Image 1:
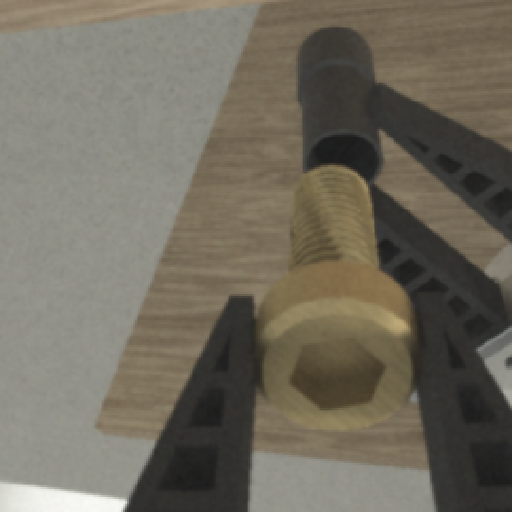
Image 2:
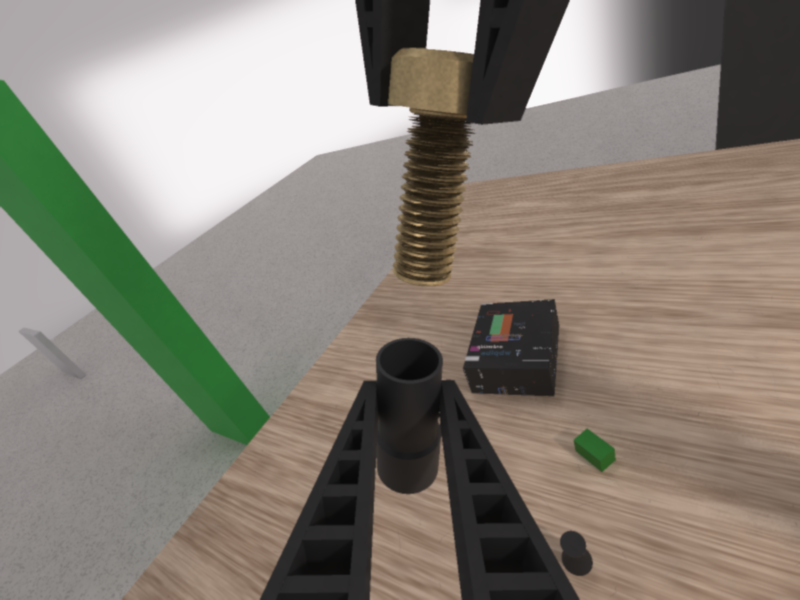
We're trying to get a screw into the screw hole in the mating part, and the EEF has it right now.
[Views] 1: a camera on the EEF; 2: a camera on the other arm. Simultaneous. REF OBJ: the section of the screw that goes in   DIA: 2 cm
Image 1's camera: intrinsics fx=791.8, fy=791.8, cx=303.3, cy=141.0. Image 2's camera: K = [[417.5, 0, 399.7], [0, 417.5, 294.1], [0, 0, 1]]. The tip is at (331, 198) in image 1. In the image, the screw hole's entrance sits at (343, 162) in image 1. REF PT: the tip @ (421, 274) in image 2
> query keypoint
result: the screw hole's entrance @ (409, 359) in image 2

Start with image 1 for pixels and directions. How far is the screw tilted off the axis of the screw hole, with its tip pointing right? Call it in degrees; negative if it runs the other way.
1

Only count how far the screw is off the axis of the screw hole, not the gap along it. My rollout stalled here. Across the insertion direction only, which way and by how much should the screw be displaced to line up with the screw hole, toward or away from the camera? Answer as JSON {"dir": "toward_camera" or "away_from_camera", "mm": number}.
{"dir": "away_from_camera", "mm": 10}

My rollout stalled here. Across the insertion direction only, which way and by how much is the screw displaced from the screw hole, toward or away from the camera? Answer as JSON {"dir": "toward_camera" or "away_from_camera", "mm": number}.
{"dir": "toward_camera", "mm": 10}

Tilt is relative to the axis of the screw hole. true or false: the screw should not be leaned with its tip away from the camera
true

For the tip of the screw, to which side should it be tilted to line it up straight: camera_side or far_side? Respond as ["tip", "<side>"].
["tip", "camera_side"]
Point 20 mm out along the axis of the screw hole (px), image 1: (346, 207)
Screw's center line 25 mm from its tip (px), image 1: (333, 254)
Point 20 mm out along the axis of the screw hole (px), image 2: (410, 312)
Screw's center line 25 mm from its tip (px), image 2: (431, 199)
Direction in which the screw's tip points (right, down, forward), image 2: [-0.10, 0.89, 0.43]
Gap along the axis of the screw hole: 28 mm
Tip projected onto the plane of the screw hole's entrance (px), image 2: (419, 340)
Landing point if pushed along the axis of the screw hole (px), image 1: (327, 134)

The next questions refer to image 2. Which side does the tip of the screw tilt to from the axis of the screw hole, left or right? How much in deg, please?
5 degrees left

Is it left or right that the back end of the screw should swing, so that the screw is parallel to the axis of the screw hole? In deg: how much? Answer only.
5 degrees left
